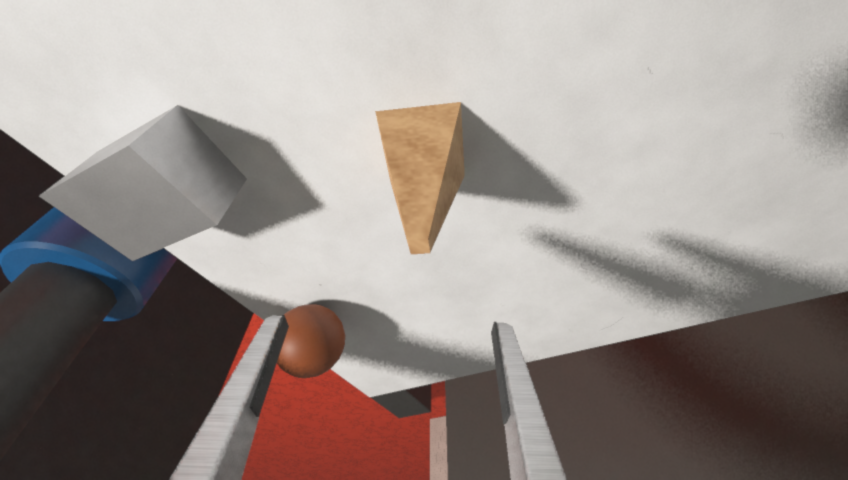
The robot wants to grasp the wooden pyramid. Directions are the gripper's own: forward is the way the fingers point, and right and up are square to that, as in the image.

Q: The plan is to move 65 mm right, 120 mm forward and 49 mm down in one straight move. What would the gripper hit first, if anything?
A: The table
